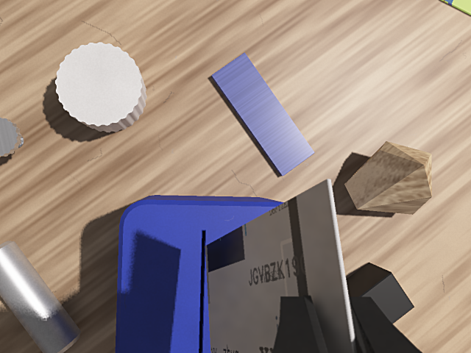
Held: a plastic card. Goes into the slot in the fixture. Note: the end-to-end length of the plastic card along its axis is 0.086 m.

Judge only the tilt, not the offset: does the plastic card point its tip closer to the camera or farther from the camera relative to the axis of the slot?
Farther
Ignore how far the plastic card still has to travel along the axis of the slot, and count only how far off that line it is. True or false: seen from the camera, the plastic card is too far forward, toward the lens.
False
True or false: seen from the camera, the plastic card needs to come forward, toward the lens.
True
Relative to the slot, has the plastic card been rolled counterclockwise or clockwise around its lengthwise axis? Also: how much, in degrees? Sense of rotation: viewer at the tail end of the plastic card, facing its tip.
Counterclockwise, 1°
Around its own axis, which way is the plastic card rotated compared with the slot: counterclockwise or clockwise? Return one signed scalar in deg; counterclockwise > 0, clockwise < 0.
1
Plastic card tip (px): [210, 320]
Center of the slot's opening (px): [202, 294]
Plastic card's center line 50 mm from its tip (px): [268, 318]
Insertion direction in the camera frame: [-0.12, 0.02, 0.99]
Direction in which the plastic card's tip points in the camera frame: [-0.35, 0.32, 0.88]
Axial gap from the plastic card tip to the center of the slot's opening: 28 mm
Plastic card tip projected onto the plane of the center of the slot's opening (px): [205, 299]
